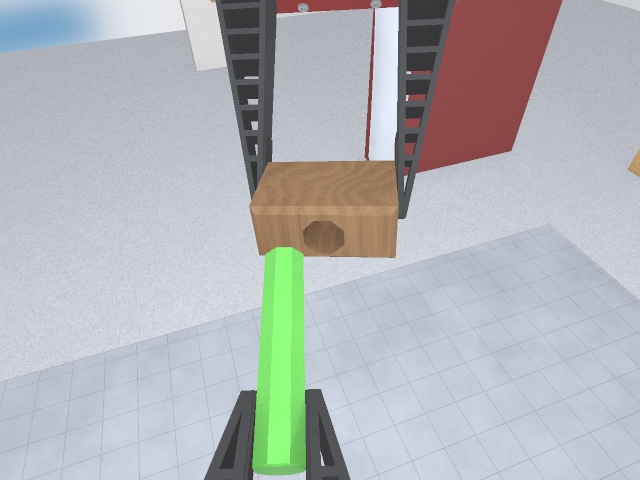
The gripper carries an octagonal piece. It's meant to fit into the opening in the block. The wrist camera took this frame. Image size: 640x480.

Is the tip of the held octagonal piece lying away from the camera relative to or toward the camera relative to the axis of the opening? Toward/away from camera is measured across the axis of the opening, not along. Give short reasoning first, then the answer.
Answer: Leading end at (284, 257), opening at (323, 237)
Gap along the axis ≈ 11.0 mm
Pushed straight in, it lands at (289, 237)
Its miss has a component of 6.8 px away from the camera
Scale that way ≈ 2.19 px/mm
Offset = 6.8 / 2.19 = 3.1 mm
Answer: away
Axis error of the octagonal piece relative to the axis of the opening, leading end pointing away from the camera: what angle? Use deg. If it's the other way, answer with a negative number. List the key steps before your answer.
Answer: If it were straight, the octagonal piece would be seen about 42° from end-on
It's seen about 54° from end-on
Its tail end leans 54 - 42 = 12° away from the camera, so its leading end points toward the camera
Answer: -12
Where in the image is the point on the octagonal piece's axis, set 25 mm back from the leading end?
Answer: (282, 325)
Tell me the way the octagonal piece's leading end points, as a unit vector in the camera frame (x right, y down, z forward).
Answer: [-0.03, -0.77, 0.63]
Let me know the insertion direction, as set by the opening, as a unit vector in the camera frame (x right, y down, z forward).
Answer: [0.11, -0.61, 0.78]
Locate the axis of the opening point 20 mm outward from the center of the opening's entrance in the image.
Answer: (317, 276)
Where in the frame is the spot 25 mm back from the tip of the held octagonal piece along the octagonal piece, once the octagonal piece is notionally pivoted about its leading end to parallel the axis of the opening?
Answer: (269, 314)
